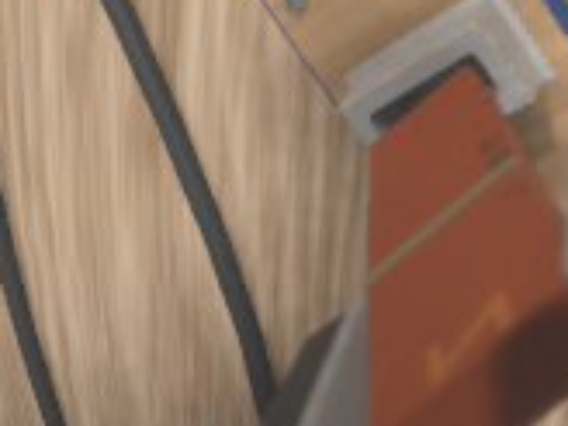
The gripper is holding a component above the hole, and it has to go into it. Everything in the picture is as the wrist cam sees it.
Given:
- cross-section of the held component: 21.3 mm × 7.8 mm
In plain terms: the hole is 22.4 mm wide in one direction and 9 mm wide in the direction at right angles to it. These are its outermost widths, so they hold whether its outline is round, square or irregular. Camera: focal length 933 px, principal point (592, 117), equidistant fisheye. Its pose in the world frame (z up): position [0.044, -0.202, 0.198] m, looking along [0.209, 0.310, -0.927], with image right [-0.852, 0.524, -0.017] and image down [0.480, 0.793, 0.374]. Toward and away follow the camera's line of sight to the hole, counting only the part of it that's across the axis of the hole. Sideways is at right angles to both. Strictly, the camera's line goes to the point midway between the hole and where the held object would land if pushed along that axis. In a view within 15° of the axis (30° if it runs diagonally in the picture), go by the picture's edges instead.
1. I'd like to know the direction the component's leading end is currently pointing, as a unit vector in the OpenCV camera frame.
[-0.22, -0.23, 0.95]

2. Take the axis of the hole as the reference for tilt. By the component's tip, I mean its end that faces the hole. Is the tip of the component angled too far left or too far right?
Too far left

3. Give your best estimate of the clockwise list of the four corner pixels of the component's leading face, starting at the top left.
(366, 147), (466, 63), (497, 99), (398, 182)

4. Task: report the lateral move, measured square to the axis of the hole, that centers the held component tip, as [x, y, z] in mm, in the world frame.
[0.4, -1.0, 0.0]

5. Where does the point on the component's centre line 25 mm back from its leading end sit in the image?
(442, 167)

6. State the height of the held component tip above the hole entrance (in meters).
0.007

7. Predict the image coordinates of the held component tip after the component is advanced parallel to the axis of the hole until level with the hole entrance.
(438, 108)

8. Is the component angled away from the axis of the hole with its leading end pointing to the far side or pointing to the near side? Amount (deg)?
13.5° to the far side

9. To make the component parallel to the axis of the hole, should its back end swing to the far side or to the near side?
Far side

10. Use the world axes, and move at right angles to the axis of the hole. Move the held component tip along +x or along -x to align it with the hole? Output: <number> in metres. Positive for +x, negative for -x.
0.000

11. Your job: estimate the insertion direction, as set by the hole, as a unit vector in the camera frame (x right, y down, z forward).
[0.02, -0.37, 0.93]

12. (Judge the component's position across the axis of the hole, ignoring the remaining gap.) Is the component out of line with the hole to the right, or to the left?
right

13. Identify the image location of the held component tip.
(431, 123)

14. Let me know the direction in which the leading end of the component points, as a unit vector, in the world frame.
[0.28, -0.01, -0.96]

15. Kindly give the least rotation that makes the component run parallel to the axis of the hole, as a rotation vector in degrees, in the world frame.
[1, 16, 0]

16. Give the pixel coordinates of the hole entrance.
(433, 105)

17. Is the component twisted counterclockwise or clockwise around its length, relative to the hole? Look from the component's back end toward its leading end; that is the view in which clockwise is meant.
Counterclockwise

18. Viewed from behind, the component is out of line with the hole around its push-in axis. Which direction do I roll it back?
Clockwise
